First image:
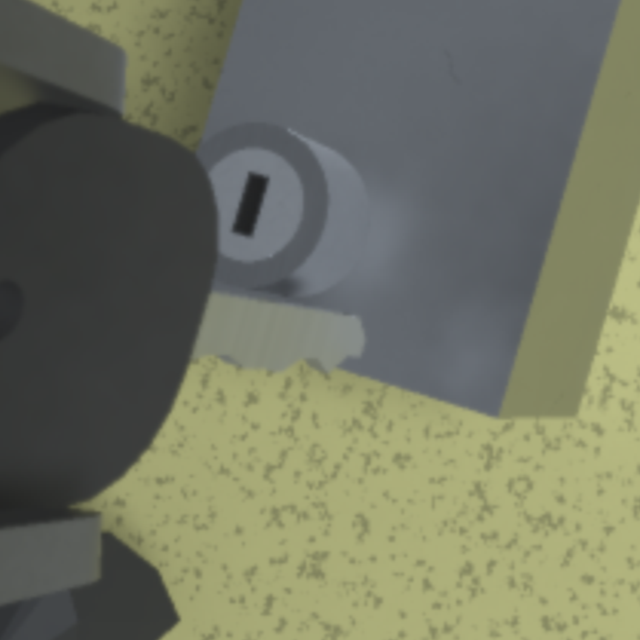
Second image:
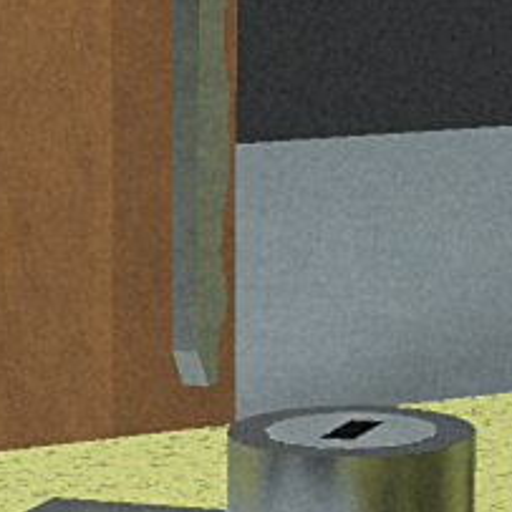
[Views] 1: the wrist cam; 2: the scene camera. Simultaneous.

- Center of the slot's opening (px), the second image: [352, 430]
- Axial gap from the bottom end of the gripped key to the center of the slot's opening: 0.4 mm
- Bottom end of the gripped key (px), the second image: [200, 382]
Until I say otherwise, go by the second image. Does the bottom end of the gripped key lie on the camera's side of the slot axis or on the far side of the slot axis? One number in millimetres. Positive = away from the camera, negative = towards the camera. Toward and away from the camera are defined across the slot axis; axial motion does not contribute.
16.2
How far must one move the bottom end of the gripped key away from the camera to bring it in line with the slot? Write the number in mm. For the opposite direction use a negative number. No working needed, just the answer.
-16.2
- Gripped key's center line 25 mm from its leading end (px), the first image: [226, 331]
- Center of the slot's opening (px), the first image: [250, 204]
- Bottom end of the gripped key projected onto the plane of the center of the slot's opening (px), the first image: [356, 345]
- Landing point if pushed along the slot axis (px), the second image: [200, 387]
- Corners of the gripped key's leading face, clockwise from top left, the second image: [183, 384], [193, 379], [217, 381], [208, 385]
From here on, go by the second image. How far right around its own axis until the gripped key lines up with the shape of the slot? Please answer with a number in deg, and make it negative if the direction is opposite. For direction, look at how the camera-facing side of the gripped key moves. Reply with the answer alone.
0
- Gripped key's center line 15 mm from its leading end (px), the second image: [201, 189]
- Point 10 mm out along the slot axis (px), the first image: [199, 188]
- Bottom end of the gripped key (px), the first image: [354, 345]
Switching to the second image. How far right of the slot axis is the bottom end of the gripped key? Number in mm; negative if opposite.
-11.2
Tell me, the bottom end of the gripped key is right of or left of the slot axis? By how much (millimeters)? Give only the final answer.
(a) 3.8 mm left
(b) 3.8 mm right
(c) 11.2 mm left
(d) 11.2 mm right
c
